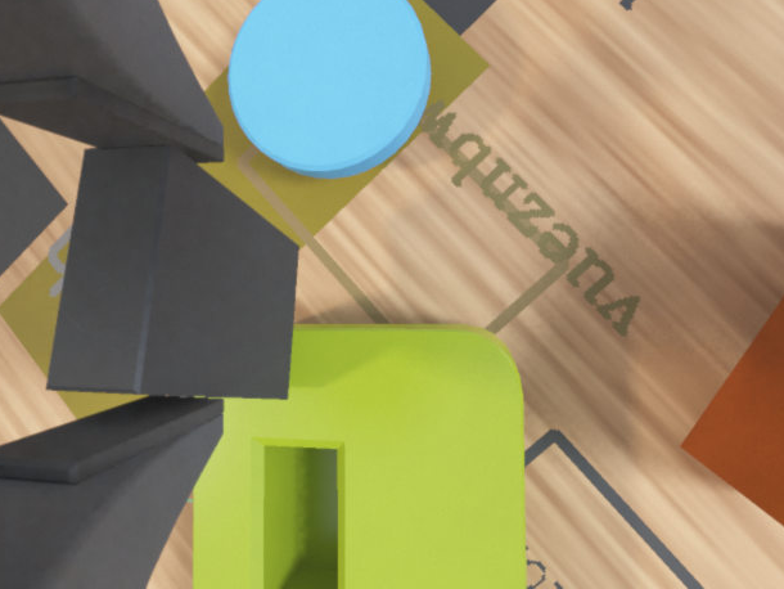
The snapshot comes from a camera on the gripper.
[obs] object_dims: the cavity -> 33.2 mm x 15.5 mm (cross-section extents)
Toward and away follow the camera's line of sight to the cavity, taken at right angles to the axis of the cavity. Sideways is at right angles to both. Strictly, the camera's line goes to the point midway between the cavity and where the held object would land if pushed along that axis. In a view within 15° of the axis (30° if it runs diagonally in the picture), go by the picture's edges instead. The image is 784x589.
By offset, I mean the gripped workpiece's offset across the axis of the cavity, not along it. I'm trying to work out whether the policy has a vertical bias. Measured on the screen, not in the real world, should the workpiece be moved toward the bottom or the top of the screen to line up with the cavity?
Bottom
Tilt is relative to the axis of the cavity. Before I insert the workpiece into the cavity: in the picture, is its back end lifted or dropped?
Lifted
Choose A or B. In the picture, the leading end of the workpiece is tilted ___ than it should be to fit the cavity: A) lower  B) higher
A
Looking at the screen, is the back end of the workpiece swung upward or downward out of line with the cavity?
upward
